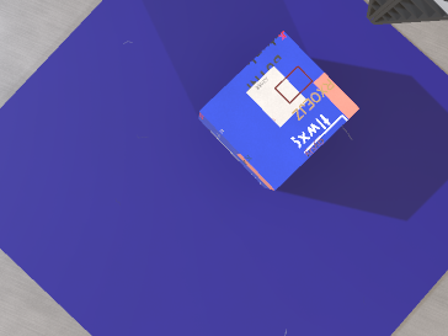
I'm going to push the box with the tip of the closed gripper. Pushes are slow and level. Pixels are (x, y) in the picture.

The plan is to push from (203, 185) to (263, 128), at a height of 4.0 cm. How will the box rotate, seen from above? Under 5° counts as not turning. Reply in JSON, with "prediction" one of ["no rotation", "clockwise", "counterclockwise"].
{"prediction": "no rotation"}
